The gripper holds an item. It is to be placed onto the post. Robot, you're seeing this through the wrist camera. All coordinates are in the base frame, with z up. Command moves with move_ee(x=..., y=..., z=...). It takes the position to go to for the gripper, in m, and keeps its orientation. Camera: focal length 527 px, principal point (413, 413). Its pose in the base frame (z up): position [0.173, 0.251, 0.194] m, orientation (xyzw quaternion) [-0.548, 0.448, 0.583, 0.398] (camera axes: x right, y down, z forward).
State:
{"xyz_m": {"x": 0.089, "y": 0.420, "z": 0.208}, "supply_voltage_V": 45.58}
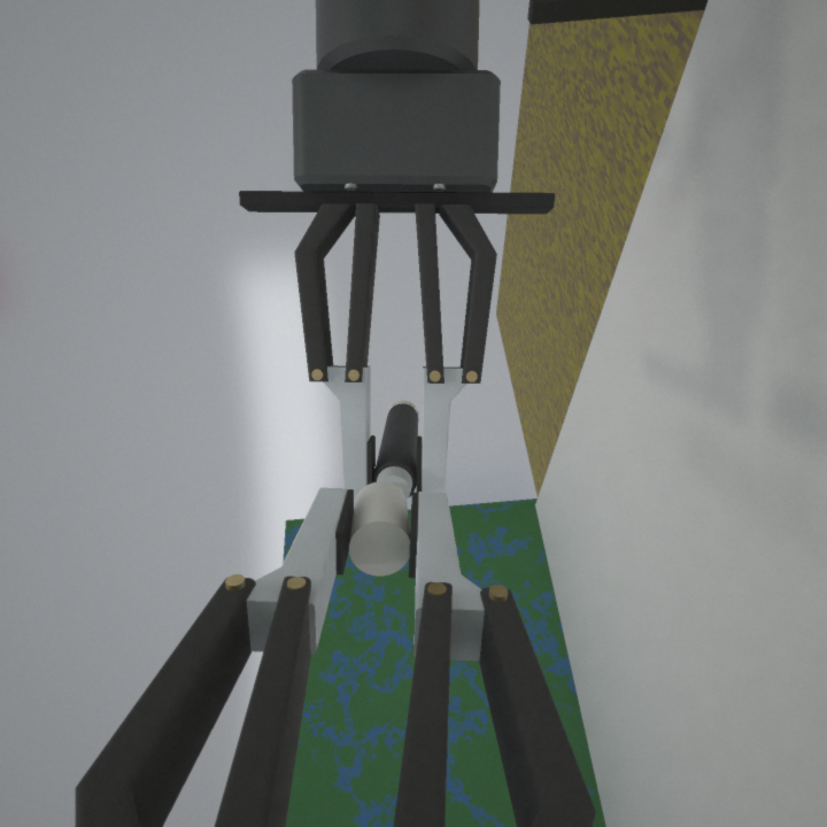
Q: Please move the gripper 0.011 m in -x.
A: move_ee(x=0.078, y=0.420, z=0.208)
